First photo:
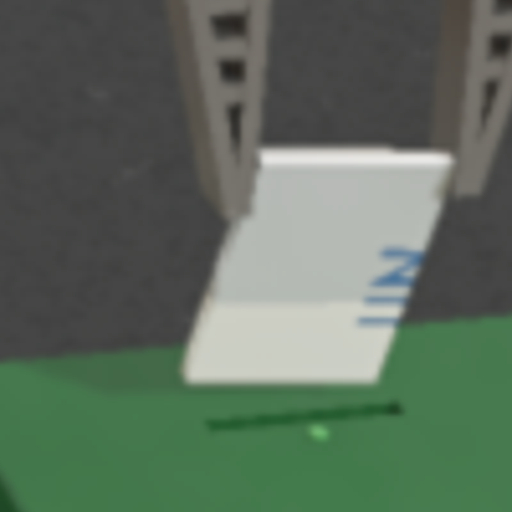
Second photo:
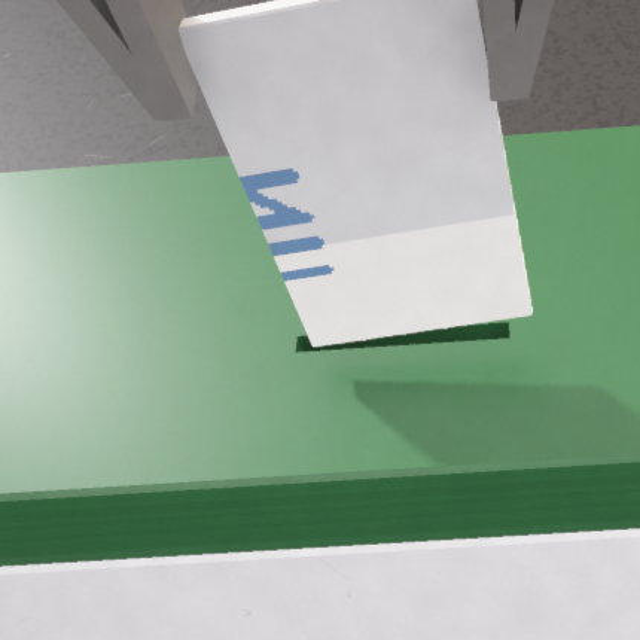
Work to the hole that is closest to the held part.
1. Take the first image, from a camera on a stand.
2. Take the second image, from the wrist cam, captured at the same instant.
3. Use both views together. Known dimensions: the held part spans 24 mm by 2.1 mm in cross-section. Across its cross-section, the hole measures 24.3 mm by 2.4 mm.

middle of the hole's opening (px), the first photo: (305, 417)
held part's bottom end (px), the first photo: (278, 376)
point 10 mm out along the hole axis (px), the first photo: (316, 342)
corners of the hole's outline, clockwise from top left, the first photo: (203, 421), (397, 402), (405, 413), (211, 431)
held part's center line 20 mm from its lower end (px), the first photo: (326, 240)
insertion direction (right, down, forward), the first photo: [-0.07, 0.81, 0.58]
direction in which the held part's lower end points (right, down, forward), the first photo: [-0.21, 0.71, 0.67]
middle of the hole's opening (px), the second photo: (402, 337)
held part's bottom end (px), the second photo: (421, 326)
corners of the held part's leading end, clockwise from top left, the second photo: (315, 336), (531, 304), (532, 316), (313, 348)
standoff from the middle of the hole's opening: 4 mm
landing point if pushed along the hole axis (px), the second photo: (427, 353)
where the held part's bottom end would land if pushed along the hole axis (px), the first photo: (273, 407)

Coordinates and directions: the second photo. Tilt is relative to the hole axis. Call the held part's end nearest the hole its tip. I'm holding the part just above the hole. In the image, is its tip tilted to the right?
Yes

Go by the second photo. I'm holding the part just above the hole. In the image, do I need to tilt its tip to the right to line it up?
No

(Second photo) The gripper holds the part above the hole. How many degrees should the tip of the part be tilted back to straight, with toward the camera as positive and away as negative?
-10.5°

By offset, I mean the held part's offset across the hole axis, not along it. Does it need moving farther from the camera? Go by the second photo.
Yes.

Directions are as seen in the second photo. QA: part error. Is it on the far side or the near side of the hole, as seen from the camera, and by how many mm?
Near side, 3 mm
